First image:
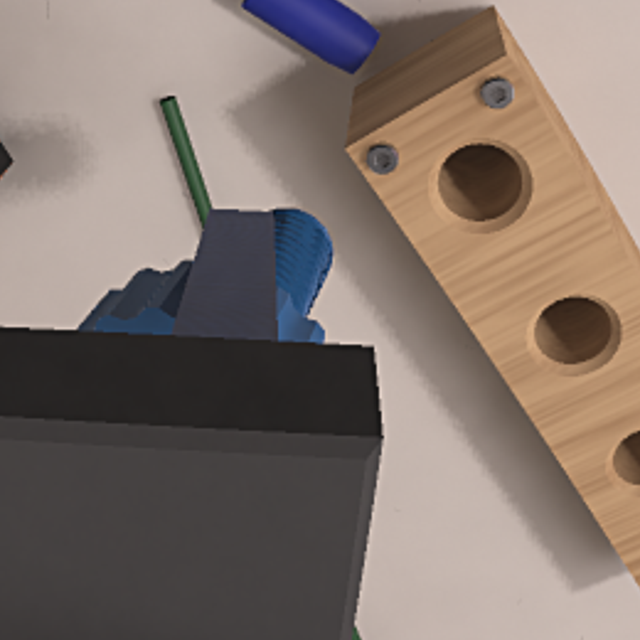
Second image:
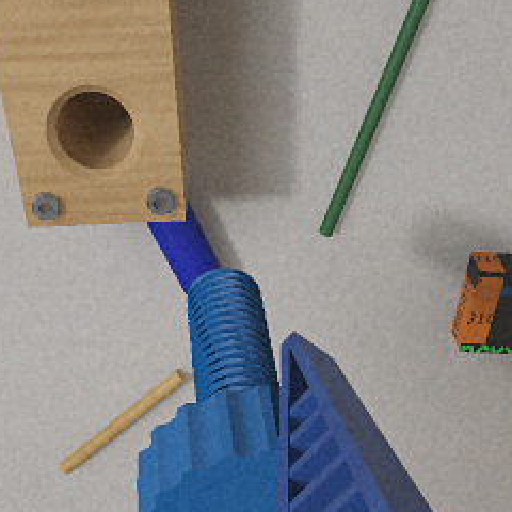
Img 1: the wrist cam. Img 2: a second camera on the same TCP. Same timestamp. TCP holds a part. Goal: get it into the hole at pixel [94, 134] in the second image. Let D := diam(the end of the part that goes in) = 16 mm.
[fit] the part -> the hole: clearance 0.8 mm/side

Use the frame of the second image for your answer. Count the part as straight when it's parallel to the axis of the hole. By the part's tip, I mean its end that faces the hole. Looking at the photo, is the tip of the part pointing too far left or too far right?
It's pointing too far left.
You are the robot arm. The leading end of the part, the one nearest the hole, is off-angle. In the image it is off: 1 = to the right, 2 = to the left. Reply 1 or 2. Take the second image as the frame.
2
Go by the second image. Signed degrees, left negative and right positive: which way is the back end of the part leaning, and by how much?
+5°
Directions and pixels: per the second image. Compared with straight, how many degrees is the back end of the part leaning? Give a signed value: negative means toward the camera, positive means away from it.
+6°
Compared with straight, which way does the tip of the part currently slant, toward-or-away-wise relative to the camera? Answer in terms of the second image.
Toward the camera
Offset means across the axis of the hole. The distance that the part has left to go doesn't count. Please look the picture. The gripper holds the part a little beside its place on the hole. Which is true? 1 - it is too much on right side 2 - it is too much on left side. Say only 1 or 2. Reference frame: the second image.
1
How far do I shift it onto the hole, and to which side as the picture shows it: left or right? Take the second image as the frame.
30.8 mm to the left
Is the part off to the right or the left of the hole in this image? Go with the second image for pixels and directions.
The right
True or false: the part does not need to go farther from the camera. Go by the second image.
True
